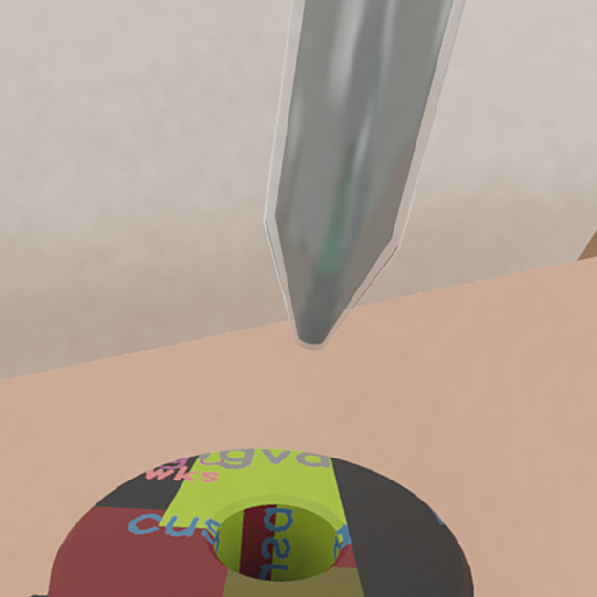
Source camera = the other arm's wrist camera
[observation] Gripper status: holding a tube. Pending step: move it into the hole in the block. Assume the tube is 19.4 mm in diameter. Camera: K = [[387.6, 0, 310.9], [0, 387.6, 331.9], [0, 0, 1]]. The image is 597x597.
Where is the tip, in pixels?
[309, 343]
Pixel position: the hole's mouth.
[278, 530]
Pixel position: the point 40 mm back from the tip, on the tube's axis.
[370, 39]
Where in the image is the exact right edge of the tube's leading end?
[325, 345]
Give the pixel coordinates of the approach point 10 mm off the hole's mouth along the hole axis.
[283, 469]
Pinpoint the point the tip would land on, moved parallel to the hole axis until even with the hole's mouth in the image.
[294, 525]
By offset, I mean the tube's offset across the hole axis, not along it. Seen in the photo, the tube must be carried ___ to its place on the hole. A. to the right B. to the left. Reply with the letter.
B
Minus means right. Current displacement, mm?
-2.5 mm
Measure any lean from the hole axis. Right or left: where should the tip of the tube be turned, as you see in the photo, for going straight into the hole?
right
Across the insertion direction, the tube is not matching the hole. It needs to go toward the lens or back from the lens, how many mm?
Toward the lens, 1.6 mm.
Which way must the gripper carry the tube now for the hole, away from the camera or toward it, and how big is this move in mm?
Toward the camera, 1.6 mm.
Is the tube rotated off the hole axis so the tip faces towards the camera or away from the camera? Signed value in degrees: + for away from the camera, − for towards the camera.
18
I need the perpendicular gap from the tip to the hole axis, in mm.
3.0 mm
